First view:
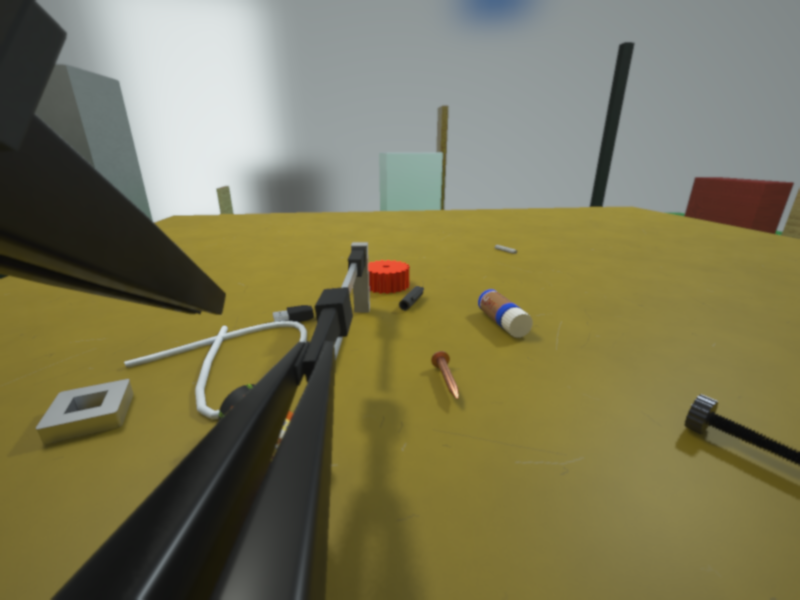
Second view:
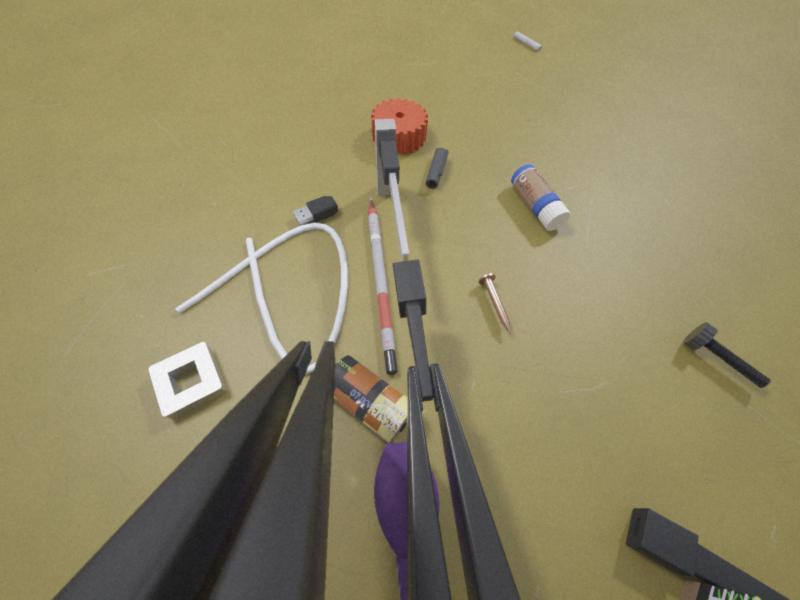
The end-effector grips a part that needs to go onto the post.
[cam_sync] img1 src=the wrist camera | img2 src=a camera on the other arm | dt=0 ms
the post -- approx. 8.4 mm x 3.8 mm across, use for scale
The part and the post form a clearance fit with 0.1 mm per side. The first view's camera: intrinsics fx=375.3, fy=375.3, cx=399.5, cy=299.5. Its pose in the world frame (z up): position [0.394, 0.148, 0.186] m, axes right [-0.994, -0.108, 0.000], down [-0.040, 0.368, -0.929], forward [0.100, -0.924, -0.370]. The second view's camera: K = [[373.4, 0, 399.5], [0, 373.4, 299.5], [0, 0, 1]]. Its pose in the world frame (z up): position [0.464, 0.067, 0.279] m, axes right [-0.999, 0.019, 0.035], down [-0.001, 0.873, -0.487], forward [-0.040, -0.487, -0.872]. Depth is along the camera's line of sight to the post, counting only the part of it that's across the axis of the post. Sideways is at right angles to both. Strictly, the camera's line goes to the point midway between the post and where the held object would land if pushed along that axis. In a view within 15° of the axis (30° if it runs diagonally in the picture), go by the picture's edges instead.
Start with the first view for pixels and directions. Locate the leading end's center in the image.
[338, 303]

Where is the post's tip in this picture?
[342, 300]

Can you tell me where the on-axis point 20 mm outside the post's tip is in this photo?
[336, 313]

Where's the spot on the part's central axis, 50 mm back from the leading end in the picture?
[321, 344]

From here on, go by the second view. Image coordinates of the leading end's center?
[406, 270]

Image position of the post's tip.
[405, 259]

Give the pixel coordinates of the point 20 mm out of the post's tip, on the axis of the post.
[410, 288]

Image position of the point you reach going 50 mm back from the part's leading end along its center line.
[420, 353]

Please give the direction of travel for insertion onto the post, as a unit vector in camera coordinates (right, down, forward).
[-0.13, -0.87, 0.48]

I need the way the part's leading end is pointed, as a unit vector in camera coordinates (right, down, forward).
[-0.13, -0.87, 0.48]

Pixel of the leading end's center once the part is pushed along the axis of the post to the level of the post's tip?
[404, 257]

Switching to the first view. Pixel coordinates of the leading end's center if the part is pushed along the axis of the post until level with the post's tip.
[340, 297]

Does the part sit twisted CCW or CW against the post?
It sits twisted 5° CCW.

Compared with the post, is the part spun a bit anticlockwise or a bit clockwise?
anticlockwise

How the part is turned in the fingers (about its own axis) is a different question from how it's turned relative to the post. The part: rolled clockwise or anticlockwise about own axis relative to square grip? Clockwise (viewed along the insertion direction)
anticlockwise

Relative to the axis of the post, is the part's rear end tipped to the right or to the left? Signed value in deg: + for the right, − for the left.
0
